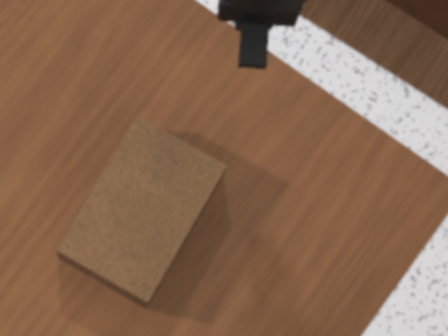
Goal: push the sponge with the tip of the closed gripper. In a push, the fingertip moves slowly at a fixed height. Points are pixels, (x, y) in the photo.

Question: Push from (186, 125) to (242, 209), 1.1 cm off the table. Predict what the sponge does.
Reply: It slides, and turns clockwise by about 25° (seen from above).

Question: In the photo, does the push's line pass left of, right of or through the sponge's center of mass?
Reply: Right of it

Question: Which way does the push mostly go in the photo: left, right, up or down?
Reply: down
